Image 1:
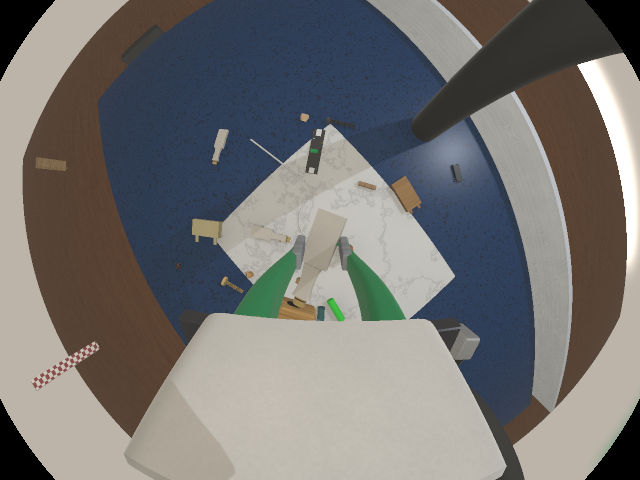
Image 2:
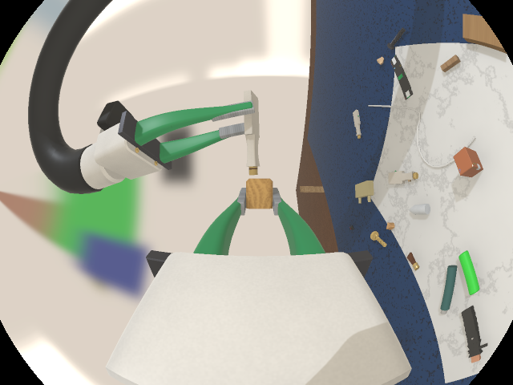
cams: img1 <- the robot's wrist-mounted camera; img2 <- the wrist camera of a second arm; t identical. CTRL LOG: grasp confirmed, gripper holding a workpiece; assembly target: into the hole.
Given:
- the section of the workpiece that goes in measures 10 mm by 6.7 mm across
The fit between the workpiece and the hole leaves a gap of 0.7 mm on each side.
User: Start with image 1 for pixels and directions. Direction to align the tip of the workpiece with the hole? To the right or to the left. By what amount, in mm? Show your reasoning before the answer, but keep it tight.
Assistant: Tip at (298, 304), hole at (293, 304)
Gap along the axis ≈ 3.1 mm
Pushed straight in, it lands at (297, 307)
Its miss has a component of 4.3 px to the right
Scale that way ≈ 1.25 px/mm
Offset = 4.3 / 1.25 = 3.4 mm
So: 3.4 mm left
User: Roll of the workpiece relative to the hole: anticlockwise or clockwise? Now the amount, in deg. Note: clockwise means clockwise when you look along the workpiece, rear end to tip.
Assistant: 17° clockwise
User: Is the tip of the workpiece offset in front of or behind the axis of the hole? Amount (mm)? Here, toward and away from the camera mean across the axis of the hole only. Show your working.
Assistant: Image 1: tip at (298, 304), hole at (293, 304)
Image 2: tip at (253, 175), hole at (258, 178)
Let g be the gap along the axis, d the offset away from image 1's camera, and s the offset to the right in image 1
s ≈ 3.4 mm
In image 1 it looks 0.9 mm out along the axis: 0.91 g + 0.42 d = 0.9
In image 2 it looks -4.7 mm across the axis (right is positive): 1.0 d - 0.05 s = -4.7
Solving: g = 3.1 mm, d = -4.5 mm
So: 4.5 mm in front
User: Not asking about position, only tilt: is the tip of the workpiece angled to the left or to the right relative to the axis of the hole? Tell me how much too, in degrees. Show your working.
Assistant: Tip at (298, 304)
50 mm back along its center line: (320, 246)
If it were straight, that would be at (318, 245)
The difference has a component of 2.2 px to the right
At about 1.36 px/mm, that's 2.2 / 1.36 = 1.6 mm
Its rear end leans asin(1.6 / 50) = 2° that way, so its tip points to the left
So: 2° left
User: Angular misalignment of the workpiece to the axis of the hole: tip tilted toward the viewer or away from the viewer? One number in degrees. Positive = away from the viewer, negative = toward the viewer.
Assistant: +1
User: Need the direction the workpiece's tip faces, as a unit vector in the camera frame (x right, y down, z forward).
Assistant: [-0.35, 0.92, 0.15]
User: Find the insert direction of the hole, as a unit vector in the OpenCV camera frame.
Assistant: [-0.32, 0.94, 0.12]
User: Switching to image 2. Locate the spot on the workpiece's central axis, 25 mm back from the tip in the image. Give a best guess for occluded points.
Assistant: (252, 146)
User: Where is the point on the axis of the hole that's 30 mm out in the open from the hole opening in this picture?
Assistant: (258, 145)
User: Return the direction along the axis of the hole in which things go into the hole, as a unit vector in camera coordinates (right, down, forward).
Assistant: [0.00, 1.00, 0.08]
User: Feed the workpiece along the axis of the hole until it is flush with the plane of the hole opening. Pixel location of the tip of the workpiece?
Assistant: (253, 178)
